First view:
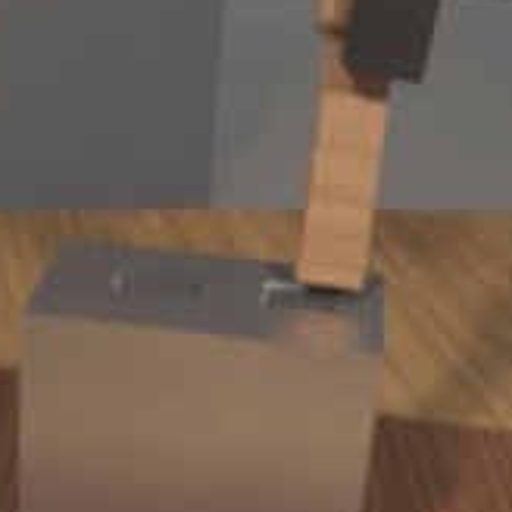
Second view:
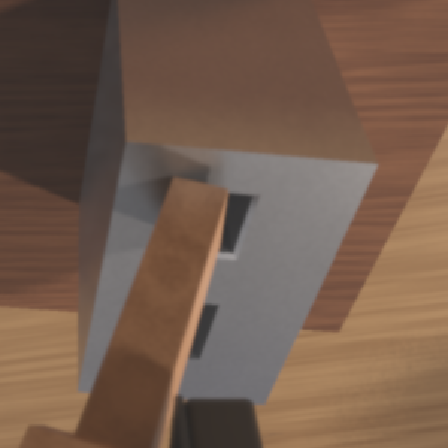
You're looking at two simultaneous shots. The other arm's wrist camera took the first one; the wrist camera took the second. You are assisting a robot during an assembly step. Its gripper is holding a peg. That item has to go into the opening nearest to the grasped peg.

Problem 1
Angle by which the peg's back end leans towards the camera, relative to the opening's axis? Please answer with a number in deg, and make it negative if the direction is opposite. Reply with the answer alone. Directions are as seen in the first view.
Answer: -18

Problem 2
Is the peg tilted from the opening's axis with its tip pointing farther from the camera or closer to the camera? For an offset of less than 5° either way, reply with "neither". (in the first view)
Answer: closer

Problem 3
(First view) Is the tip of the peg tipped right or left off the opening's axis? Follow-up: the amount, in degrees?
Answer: 1° left

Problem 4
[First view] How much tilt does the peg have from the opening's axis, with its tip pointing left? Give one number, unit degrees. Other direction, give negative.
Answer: 1

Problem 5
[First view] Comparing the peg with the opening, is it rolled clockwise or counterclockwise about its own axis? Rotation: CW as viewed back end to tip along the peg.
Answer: counterclockwise

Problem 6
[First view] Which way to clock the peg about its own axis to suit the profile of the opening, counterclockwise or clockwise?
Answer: clockwise

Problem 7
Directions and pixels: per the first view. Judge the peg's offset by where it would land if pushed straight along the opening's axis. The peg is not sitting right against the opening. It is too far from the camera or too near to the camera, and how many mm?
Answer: Too far from the camera, by 2.9 mm.

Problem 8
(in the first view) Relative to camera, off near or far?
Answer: Far
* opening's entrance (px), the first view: (301, 297)
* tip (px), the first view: (327, 284)
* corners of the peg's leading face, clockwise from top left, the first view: (293, 278), (355, 286), (361, 290), (297, 281)
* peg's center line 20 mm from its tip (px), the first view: (346, 149)
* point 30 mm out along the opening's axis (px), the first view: (324, 98)
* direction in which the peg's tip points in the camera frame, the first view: [-0.13, 0.98, 0.17]
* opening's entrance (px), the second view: (214, 226)
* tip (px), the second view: (197, 211)
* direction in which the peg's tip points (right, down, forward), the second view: [0.32, -0.58, 0.75]
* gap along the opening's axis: 1.3 mm
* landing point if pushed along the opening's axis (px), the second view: (196, 203)
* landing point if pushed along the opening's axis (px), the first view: (326, 292)
